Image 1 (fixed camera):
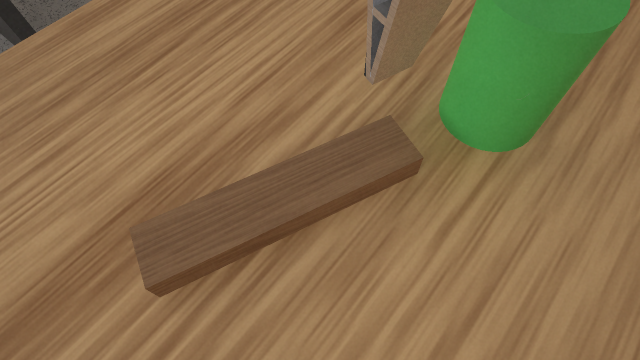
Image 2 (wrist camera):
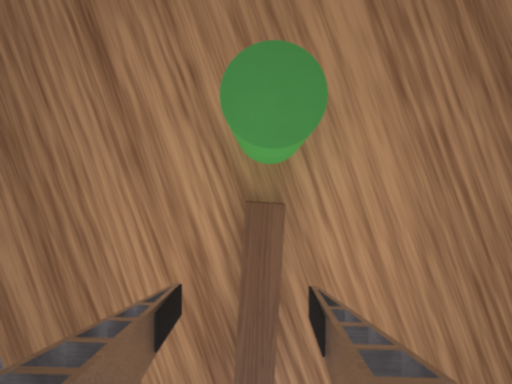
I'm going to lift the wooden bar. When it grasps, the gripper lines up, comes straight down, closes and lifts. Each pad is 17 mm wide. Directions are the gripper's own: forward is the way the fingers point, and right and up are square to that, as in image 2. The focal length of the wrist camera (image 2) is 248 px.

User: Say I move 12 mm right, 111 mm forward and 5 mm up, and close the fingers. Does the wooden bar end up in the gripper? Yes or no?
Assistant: Yes

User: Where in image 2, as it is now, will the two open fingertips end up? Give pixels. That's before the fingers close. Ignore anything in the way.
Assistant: [229, 245] and [299, 246]

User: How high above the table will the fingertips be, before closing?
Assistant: 10 mm

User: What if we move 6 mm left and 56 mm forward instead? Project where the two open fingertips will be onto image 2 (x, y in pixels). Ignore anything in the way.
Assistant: [197, 267] and [287, 268]

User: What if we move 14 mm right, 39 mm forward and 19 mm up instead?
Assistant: [219, 248] and [318, 250]

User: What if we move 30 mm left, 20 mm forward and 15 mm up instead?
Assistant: [146, 261] and [254, 262]

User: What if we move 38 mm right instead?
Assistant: [249, 300] and [378, 302]

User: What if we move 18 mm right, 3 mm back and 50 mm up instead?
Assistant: [214, 210] and [344, 211]

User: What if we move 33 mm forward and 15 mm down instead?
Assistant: [197, 299] and [299, 301]

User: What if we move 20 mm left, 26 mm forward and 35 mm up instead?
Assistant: [165, 228] and [270, 229]
